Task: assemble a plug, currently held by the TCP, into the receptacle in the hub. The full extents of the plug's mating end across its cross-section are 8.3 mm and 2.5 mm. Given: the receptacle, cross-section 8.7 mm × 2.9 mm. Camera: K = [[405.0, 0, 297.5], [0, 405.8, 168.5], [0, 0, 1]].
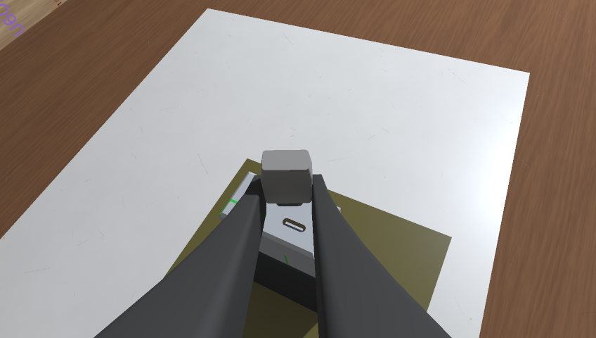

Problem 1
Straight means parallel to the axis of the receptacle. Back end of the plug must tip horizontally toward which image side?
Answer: Left

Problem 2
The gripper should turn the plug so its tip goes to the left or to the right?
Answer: So the tip goes to the right.

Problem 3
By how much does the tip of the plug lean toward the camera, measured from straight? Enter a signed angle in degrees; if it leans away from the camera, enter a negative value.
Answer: -9°

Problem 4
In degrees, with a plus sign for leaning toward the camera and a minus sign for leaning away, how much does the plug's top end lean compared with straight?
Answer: +9°

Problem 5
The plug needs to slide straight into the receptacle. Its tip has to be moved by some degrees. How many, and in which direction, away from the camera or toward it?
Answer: 9 degrees, toward the camera.

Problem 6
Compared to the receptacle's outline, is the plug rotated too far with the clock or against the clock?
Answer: against
